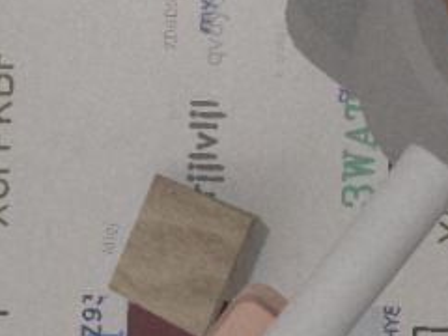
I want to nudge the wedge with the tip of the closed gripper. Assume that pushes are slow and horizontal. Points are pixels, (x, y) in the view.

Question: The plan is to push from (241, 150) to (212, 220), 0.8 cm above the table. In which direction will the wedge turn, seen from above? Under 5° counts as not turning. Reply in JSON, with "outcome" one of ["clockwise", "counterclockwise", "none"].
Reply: {"outcome": "none"}
